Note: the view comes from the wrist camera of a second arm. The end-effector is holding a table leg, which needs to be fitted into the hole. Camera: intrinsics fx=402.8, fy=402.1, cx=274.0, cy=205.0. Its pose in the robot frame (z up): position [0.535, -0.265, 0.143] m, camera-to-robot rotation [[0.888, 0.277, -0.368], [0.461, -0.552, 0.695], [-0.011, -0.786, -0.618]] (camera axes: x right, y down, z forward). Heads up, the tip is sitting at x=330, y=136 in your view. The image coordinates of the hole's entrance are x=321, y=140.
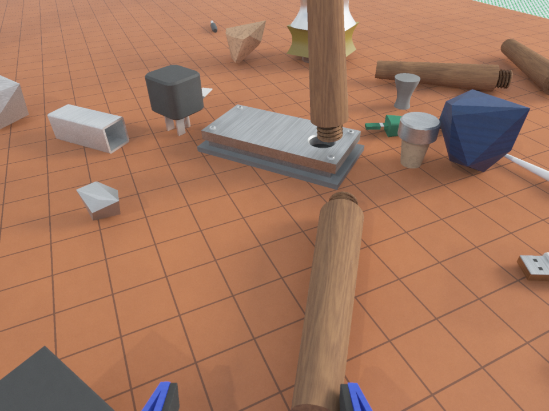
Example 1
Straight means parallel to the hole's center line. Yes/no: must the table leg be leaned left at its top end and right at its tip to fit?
no
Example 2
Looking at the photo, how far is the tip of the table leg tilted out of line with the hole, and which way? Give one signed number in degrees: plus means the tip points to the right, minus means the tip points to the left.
6°
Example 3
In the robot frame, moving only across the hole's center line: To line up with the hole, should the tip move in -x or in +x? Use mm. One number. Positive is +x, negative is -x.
-7.7
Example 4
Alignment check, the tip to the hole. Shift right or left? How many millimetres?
left, 4.8 mm
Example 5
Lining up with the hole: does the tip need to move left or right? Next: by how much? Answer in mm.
left, 4.8 mm
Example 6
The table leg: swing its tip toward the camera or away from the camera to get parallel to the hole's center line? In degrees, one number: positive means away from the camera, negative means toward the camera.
0
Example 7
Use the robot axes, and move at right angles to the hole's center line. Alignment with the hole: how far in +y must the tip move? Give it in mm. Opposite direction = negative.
7.1
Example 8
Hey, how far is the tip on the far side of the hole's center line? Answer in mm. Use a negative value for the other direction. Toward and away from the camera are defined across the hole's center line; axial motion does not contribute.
-9.2
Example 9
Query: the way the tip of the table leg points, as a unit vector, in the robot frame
[0.10, 0.03, -0.99]
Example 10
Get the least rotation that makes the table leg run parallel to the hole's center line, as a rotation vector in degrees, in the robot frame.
[-2, 6, 0]
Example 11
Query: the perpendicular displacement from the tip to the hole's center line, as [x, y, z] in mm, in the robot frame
[-7.7, 7.1, 0.0]
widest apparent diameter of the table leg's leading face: 24 px
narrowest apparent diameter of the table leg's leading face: 11 px
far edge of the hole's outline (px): x=322, y=134
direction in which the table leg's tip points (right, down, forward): [0.12, 0.79, 0.60]
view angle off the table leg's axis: 62°
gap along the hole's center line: 8.5 mm
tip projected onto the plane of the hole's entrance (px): x=329, y=148
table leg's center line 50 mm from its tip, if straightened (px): x=337, y=53
